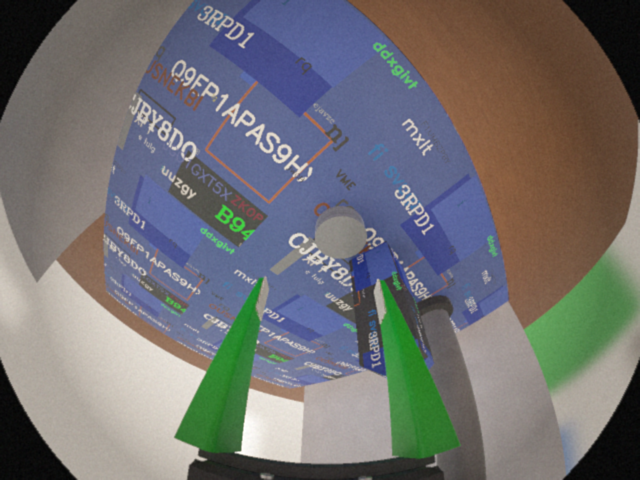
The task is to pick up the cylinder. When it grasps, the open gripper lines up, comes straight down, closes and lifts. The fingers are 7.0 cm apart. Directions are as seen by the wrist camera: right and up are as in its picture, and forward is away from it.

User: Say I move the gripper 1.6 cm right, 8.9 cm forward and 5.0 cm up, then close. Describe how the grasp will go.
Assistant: It's held firmly, and lifts cleanly.

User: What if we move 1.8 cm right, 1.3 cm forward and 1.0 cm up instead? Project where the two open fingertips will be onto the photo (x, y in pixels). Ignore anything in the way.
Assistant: (296, 265) and (395, 266)

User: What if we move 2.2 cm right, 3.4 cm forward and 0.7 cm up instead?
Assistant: (304, 266) and (390, 267)
